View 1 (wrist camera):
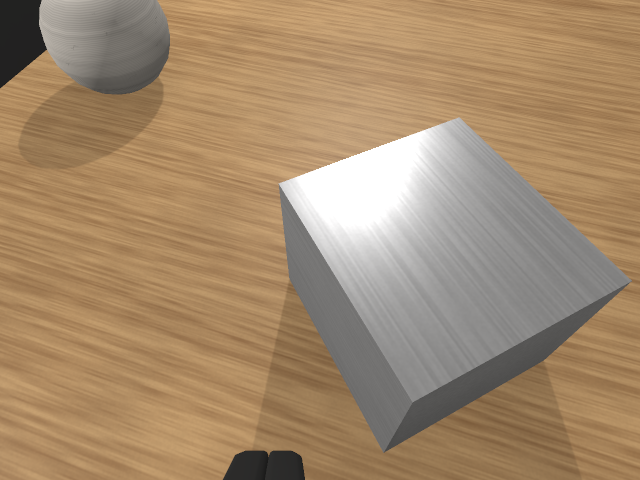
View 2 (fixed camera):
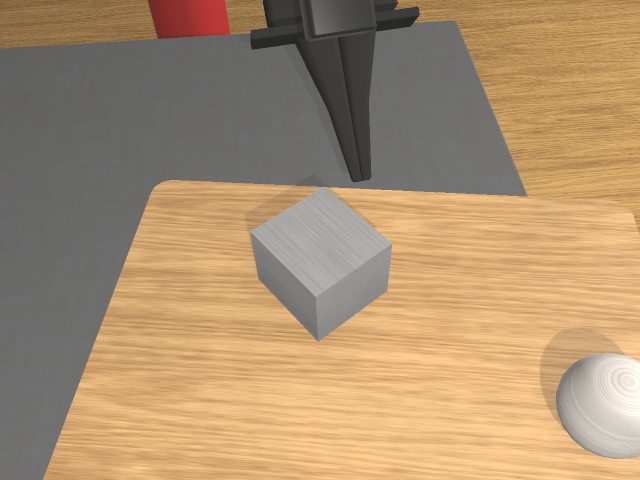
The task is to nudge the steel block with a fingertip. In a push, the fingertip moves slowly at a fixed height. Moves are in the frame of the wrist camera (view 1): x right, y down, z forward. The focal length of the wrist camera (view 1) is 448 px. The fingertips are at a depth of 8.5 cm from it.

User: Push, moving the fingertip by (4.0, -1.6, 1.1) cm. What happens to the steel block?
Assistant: It slides, and turns counterclockwise by about 25° (seen from above).

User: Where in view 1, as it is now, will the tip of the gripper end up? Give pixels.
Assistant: (460, 359)

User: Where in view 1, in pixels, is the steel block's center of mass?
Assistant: (422, 279)

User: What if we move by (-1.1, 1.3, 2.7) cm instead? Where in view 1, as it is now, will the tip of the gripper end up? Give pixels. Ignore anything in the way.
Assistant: (239, 461)

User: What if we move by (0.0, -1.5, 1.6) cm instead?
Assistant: (277, 359)
